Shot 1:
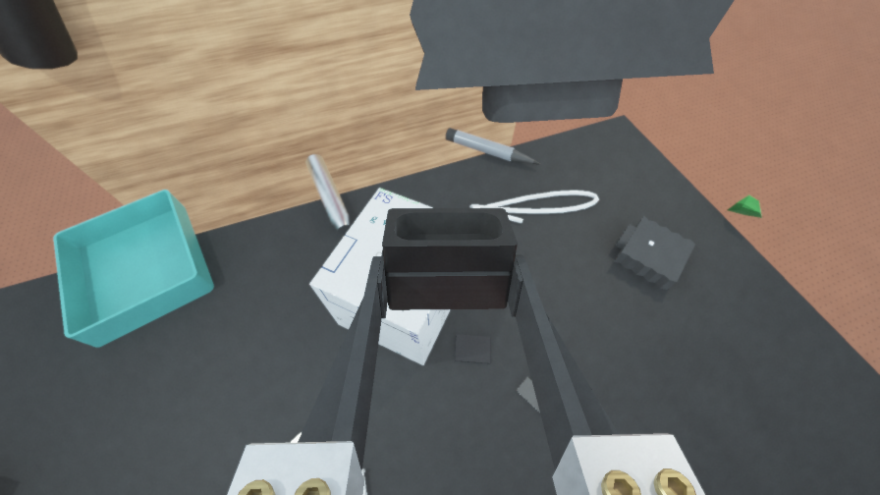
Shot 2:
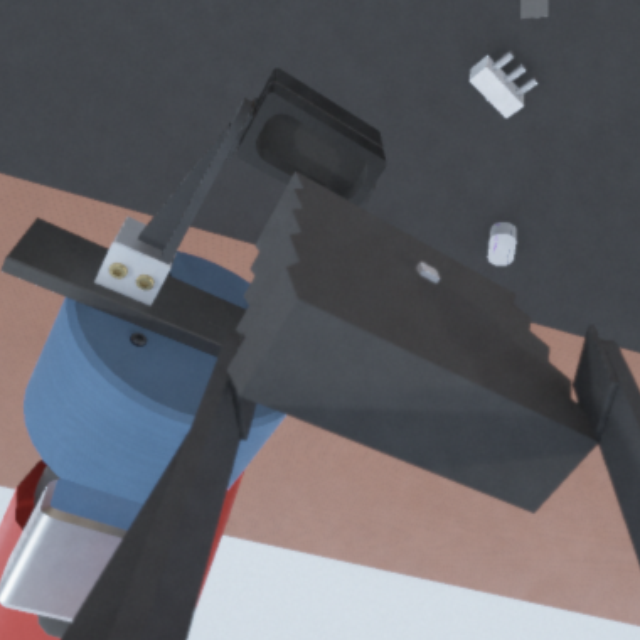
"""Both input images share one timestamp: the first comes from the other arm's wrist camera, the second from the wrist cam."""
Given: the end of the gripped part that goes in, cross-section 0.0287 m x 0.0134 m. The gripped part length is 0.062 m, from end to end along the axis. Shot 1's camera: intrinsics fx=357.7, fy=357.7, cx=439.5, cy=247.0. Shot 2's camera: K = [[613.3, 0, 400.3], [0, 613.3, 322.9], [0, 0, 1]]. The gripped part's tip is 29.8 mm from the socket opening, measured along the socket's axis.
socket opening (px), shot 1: (448, 225)
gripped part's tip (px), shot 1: (547, 115)
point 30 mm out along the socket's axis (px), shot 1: (452, 112)
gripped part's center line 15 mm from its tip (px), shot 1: (554, 38)
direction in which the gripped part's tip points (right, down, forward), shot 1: [0.05, 0.88, 0.48]
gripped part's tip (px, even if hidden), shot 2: (388, 258)
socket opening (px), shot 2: (313, 159)
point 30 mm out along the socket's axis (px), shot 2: (310, 212)
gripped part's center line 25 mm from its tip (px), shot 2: (401, 306)
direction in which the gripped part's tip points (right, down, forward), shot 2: [-0.12, -0.48, 0.87]
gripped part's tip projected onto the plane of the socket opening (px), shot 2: (379, 202)
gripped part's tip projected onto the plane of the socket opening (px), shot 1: (526, 227)

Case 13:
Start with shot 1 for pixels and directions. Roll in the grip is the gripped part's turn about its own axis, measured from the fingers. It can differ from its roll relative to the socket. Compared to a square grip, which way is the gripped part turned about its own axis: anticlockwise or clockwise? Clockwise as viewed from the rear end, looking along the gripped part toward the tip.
clockwise

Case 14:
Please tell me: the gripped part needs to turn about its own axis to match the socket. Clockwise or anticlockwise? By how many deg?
clockwise, 1°

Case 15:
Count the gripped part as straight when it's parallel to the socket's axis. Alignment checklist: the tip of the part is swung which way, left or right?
right

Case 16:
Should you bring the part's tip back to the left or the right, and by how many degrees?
The left, 5°

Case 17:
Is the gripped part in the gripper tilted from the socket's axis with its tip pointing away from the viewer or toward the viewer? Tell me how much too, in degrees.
toward, 7°

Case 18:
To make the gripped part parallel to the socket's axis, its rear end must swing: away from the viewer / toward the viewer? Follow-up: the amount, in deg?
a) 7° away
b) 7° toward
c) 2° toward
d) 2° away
b
